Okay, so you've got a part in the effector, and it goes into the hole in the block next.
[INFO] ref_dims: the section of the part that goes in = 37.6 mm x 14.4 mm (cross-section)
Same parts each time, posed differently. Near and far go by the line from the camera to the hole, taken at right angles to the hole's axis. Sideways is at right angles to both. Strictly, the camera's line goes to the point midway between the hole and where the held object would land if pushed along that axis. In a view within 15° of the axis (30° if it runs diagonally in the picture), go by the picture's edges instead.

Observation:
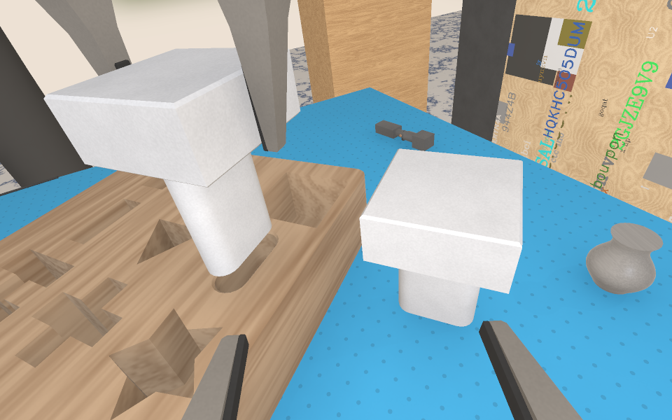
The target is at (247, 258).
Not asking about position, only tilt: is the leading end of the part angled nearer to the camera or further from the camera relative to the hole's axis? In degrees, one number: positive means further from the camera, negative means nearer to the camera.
0
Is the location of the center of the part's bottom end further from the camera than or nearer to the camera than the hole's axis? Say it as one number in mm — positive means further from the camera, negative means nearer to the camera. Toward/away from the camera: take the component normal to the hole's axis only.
0.0
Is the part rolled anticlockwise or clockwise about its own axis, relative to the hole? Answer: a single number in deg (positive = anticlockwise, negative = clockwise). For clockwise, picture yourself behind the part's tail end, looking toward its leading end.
0
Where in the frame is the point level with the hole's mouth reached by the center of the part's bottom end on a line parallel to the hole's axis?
(247, 258)

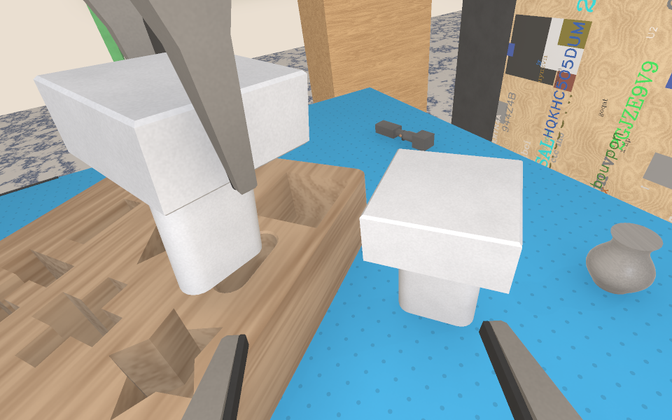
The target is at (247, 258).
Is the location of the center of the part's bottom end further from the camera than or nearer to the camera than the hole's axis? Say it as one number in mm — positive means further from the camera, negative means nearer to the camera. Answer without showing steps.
-9.0
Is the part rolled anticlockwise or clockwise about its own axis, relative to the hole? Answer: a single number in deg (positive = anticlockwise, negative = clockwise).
-13
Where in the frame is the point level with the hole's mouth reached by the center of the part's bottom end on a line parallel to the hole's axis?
(230, 280)

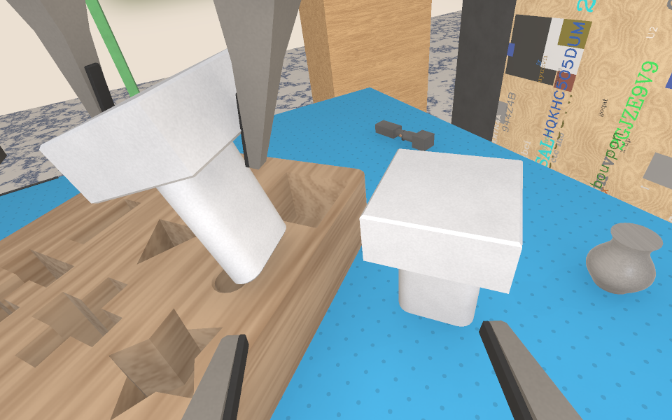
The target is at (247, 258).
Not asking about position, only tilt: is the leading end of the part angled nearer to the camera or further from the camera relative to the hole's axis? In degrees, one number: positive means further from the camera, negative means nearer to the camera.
-11
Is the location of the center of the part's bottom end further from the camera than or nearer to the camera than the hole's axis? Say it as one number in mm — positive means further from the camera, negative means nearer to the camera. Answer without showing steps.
-5.5
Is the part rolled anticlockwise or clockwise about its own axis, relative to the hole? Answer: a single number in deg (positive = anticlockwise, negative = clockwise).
6
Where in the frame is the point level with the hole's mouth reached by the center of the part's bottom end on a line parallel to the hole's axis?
(265, 260)

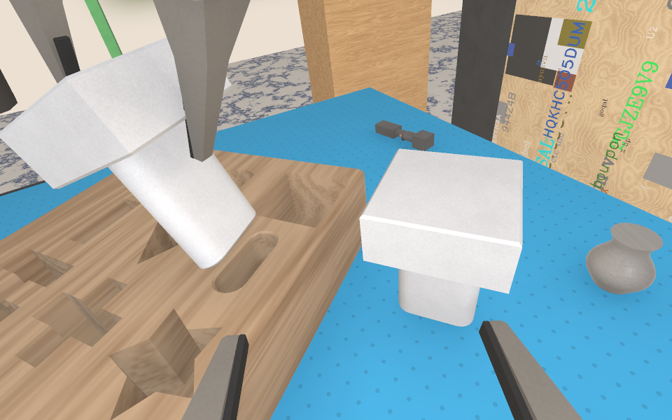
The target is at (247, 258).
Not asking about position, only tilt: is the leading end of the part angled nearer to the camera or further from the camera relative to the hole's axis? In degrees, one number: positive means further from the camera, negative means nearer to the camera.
-14
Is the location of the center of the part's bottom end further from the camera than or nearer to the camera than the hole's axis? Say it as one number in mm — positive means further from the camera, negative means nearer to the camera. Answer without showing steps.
4.7
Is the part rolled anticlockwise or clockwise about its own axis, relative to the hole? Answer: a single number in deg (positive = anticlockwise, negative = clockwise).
4
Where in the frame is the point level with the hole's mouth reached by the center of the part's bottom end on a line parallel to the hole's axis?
(237, 255)

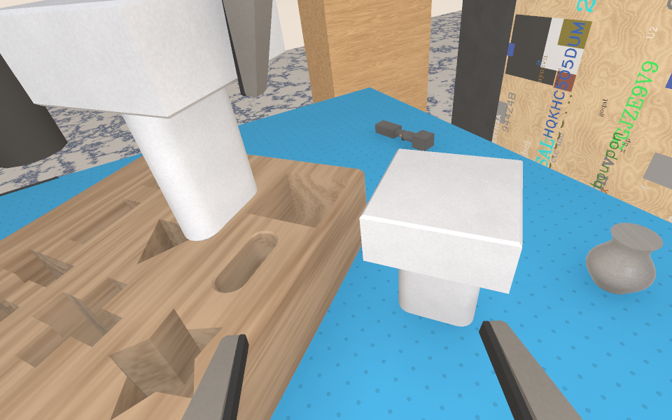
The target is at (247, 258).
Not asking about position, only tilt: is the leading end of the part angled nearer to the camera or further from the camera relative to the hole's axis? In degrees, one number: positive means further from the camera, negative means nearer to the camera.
1
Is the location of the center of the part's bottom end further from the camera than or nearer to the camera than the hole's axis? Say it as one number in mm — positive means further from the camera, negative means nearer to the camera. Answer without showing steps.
-1.3
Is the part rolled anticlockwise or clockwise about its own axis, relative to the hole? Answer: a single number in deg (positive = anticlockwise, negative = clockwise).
0
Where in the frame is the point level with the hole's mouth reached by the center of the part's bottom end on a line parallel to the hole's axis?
(243, 262)

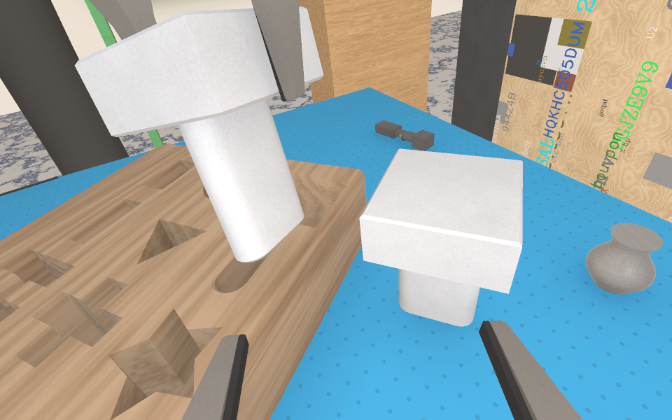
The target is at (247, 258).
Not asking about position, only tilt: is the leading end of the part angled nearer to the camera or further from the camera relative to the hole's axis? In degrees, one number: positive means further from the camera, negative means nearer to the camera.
-15
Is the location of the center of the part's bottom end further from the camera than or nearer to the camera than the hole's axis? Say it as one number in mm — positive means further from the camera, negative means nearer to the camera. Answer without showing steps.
-13.6
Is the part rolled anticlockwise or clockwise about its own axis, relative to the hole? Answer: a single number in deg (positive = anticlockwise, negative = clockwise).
-2
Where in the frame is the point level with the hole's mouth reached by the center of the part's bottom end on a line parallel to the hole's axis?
(282, 267)

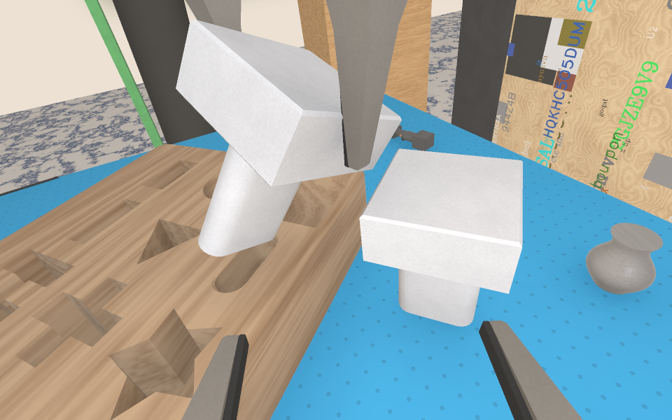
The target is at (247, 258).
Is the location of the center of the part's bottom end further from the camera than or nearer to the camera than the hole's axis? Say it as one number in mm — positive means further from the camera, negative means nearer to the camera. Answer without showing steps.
0.1
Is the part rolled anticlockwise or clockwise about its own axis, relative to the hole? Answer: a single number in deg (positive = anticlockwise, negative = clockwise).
-19
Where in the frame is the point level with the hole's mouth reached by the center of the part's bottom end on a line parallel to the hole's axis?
(246, 258)

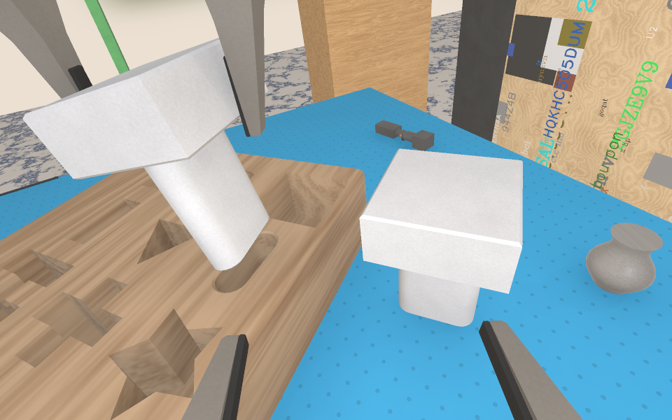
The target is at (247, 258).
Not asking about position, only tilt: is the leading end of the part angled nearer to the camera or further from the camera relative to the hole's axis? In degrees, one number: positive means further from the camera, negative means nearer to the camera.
-8
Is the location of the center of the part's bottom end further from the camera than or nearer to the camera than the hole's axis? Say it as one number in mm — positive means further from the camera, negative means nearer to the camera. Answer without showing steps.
1.5
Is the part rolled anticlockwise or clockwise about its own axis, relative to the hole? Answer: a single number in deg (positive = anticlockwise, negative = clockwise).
8
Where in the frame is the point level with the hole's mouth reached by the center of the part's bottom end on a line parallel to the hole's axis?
(249, 255)
